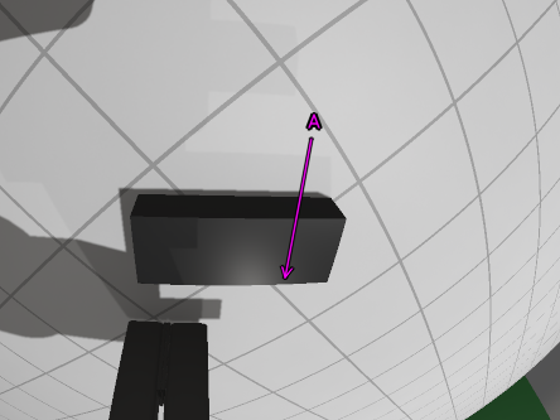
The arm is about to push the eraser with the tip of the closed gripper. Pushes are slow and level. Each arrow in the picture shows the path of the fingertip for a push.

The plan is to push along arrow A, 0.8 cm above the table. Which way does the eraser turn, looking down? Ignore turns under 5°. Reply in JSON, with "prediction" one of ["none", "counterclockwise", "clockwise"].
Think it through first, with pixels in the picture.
The push goes from (311, 138) to (285, 277).
In the picture, it goes mostly down.
The center of mass is at (237, 241).
The push's line passes right of the center of mass.
Pushing down, right of the center of mass, turns it clockwise.
Answer: {"prediction": "clockwise"}
